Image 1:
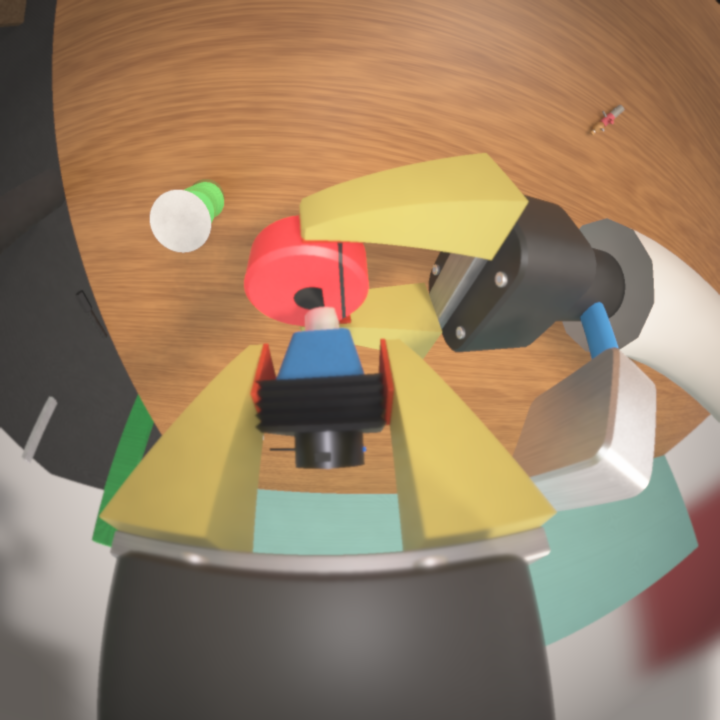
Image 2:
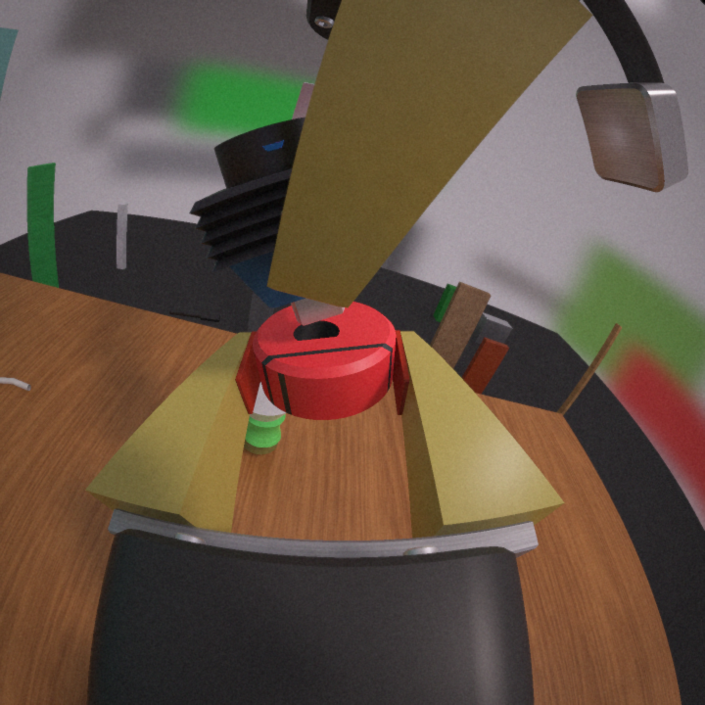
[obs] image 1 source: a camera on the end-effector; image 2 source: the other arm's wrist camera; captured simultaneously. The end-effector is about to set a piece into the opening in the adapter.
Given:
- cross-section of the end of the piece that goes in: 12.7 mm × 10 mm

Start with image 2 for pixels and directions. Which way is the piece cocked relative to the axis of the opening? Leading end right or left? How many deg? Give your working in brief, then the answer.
Leading end at (320, 313)
30 mm back along its center line: (287, 198)
If it were straight, that would be at (313, 193)
The difference has a component of 26.2 px left
At about 4.63 px/mm, that's 26.2 / 4.63 = 5.7 mm
Its rear end leans asin(5.7 / 30) = 11° that way, so its leading end points right
Answer: 11° right
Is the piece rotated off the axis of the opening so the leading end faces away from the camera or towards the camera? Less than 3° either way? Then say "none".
none
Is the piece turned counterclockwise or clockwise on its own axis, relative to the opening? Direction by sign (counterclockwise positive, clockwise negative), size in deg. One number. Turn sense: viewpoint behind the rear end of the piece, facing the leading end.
4
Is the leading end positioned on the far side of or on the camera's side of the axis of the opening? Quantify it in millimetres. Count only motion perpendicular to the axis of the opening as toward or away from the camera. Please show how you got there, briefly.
Image 2: leading end at (320, 313), opening at (316, 331)
Image 1: leading end at (325, 315), opening at (312, 298)
Let g be the gap along the axis, d the offset away from image 2's camera, and s the offset to the right in image 2
s ≈ 1.6 mm
In image 2 it looks 4.5 mm out along the axis: 0.86 g + 0.51 d - 0.01 s = 4.5
In image 1 it looks 4.1 mm across the axis (right is positive): -1.0 d - 0.1 s = 4.1
Solving: g = 7.8 mm, d = -4.3 mm
Answer: 4.3 mm to the camera's side
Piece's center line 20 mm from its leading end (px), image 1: (326, 377)
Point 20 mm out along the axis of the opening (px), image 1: (311, 352)
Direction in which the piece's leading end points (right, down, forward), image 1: [-0.05, -0.97, 0.25]
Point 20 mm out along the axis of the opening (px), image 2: (310, 263)
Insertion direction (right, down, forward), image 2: [0.02, 0.81, 0.58]
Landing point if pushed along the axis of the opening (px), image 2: (322, 339)
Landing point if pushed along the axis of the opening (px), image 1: (325, 295)
